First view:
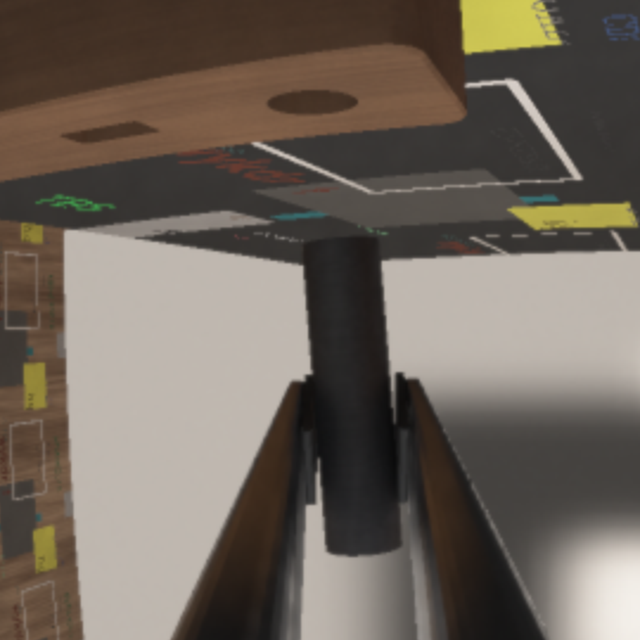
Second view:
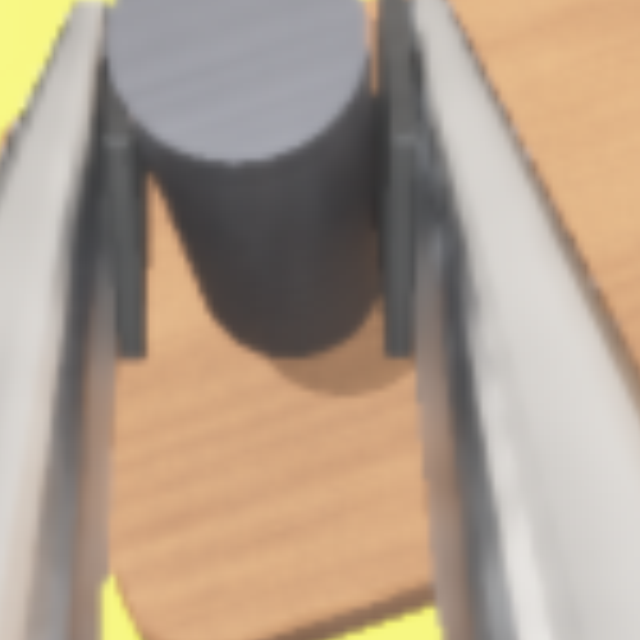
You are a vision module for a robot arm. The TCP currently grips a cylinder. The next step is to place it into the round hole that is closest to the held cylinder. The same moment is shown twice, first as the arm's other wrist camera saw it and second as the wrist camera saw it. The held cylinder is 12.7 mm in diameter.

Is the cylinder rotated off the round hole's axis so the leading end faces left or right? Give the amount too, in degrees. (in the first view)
3° left

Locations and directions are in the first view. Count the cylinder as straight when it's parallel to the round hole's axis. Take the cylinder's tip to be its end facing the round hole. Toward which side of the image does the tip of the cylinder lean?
Left

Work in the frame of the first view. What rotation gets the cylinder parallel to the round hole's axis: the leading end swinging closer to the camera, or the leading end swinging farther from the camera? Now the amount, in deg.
1° closer

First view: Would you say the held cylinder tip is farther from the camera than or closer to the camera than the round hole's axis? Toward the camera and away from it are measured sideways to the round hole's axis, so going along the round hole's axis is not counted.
Closer

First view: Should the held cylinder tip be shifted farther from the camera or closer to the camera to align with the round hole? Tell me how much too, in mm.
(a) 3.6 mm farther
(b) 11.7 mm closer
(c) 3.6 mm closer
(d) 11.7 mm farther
a
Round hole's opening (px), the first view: [312, 103]
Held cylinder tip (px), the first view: [340, 242]
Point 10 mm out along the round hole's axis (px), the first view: [313, 159]
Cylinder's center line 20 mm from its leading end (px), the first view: [350, 365]
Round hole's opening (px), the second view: [343, 297]
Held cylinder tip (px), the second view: [290, 266]
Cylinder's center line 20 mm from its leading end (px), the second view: [272, 190]
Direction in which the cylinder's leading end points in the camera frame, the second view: [0.09, 0.30, 0.95]
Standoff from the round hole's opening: 24.6 mm
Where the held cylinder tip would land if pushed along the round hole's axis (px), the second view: [288, 342]
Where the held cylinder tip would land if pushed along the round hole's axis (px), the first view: [337, 96]
